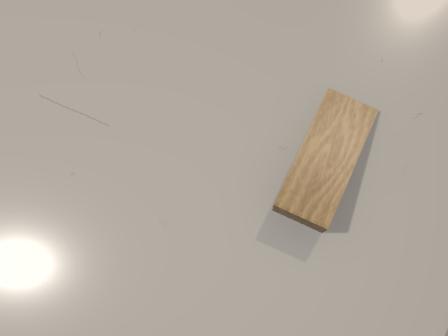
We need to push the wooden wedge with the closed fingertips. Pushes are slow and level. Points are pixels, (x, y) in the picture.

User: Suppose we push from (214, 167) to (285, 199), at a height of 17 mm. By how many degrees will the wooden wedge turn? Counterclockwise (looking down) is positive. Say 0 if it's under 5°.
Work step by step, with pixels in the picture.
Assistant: In the picture, it goes mostly right.
The center of mass is at (319, 173).
The push's line passes below the center of mass.
Pushing right, below the center of mass, turns it counterclockwise.
Answer: 17
